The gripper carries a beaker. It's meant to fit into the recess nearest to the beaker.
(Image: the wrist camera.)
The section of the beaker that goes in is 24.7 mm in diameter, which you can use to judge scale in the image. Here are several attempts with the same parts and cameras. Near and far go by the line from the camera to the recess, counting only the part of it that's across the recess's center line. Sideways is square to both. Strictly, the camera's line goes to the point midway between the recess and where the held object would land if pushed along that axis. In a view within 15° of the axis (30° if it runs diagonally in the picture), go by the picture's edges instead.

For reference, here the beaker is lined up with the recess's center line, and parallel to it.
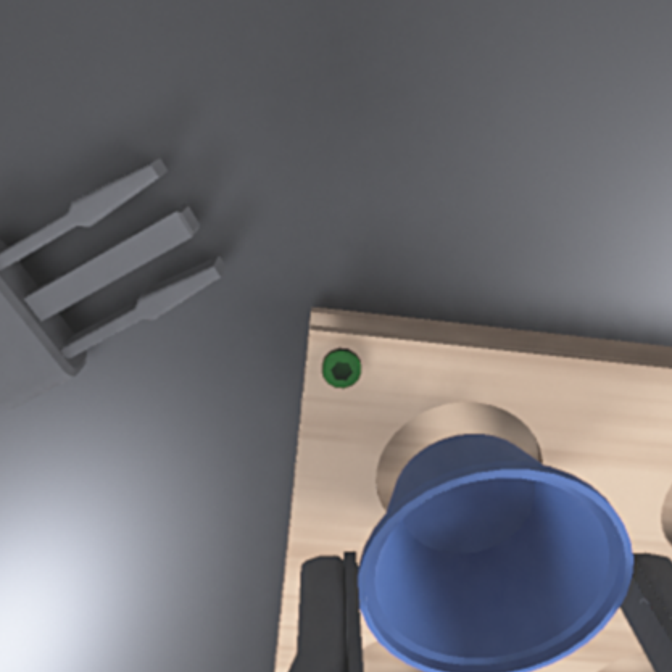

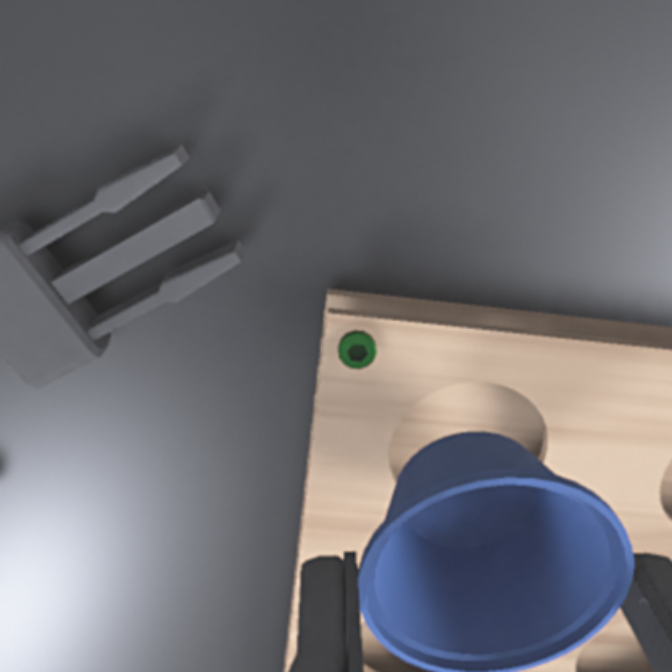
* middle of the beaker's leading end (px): (467, 492)

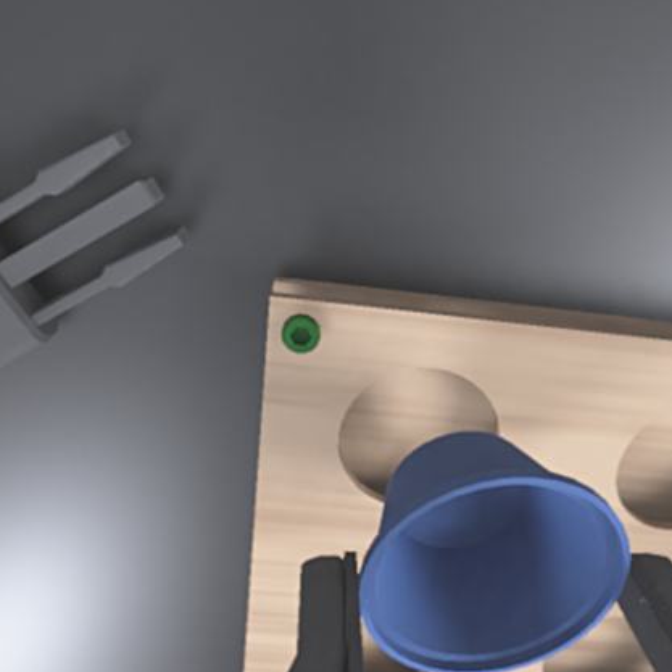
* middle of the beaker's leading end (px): (459, 493)

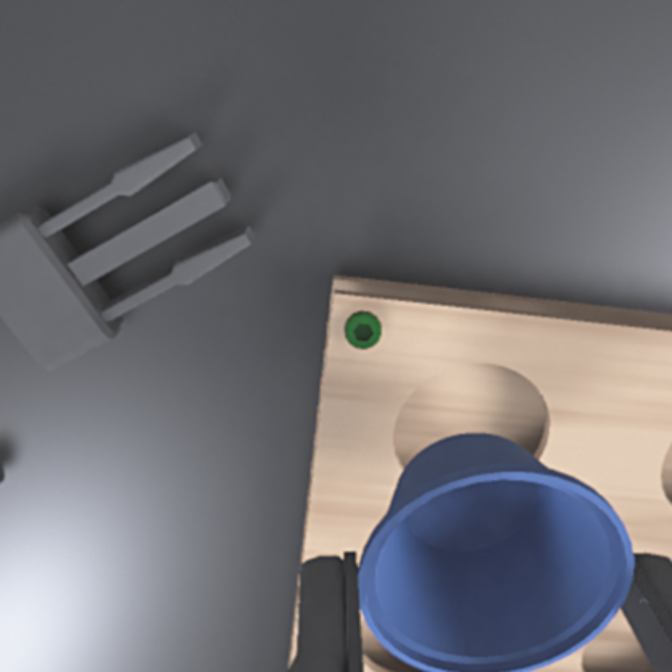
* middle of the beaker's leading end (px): (467, 495)

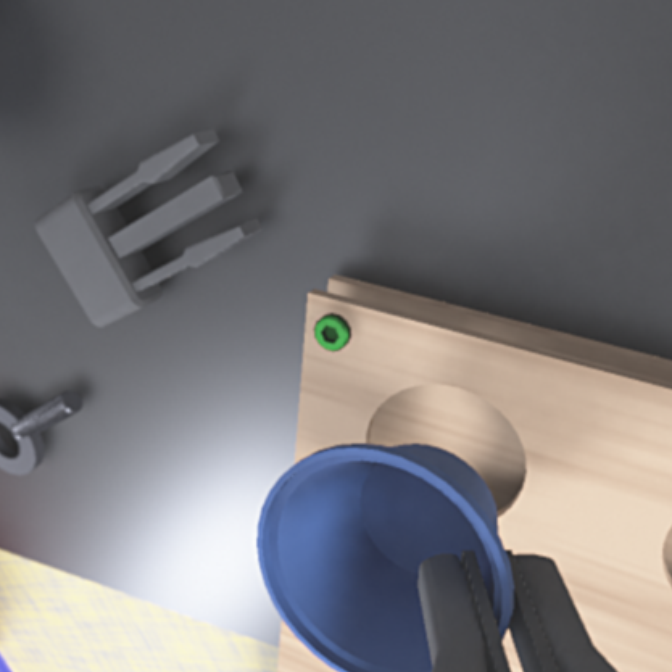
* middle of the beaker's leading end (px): (424, 513)

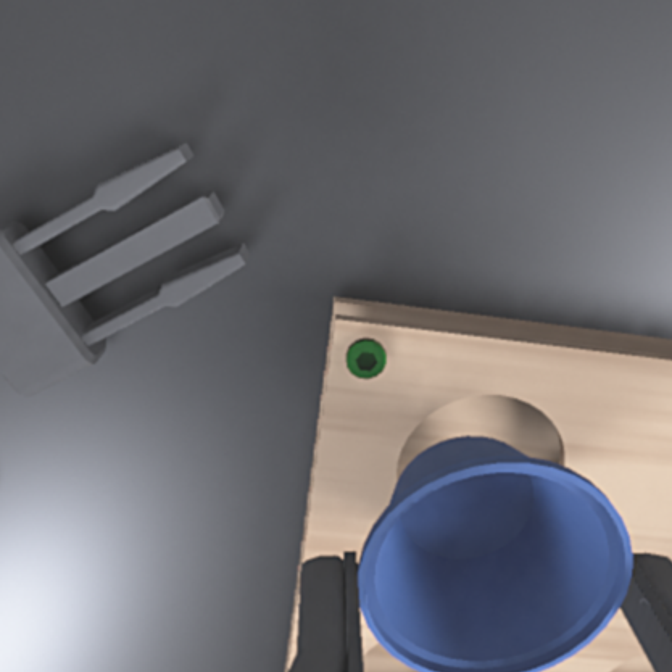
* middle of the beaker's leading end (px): (465, 500)

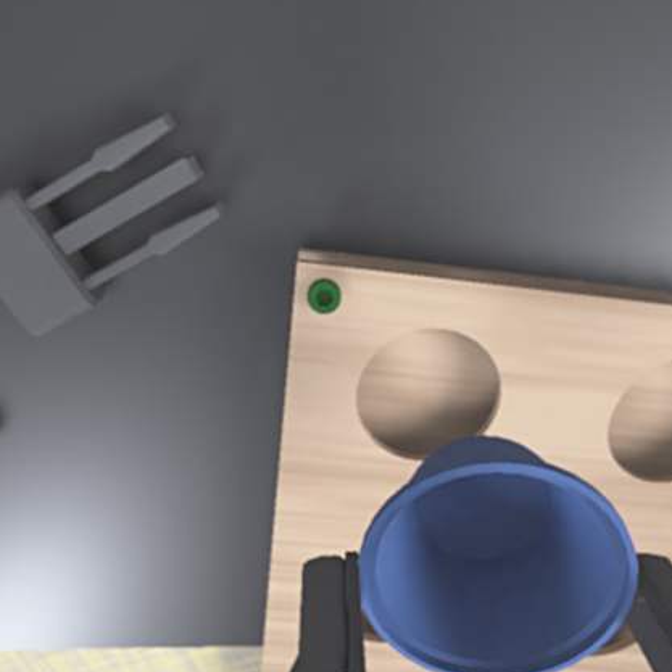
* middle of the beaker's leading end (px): (480, 500)

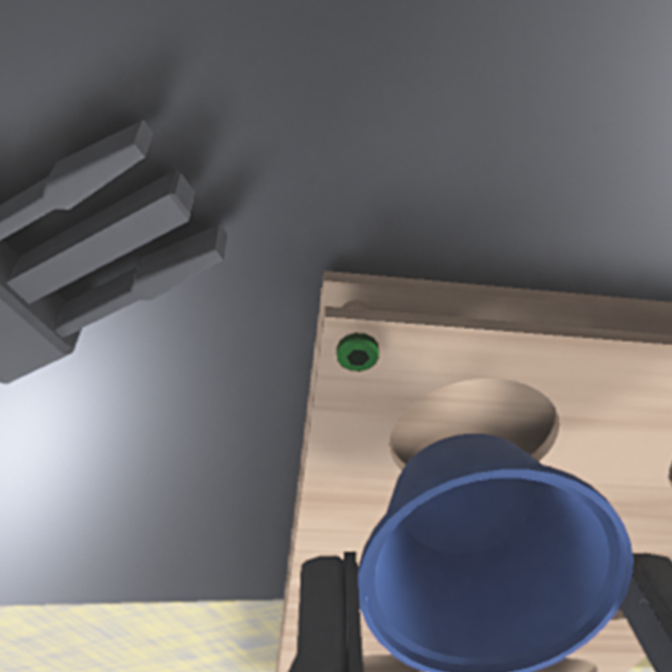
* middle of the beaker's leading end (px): (465, 497)
